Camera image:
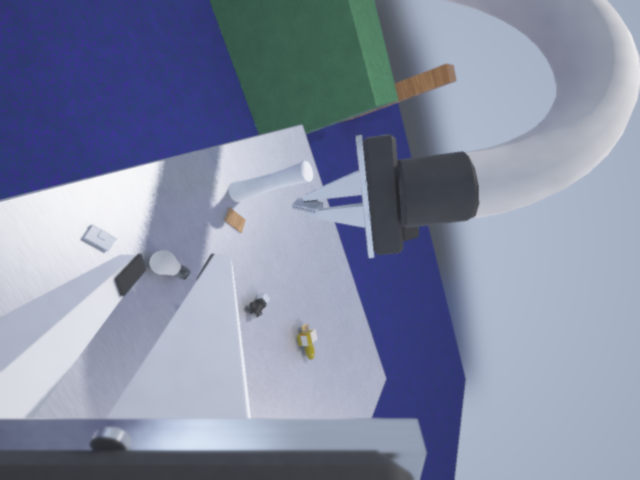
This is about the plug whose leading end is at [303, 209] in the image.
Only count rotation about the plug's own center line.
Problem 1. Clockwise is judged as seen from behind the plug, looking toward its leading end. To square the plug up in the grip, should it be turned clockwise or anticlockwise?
Clockwise
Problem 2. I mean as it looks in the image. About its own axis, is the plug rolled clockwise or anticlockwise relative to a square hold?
Clockwise
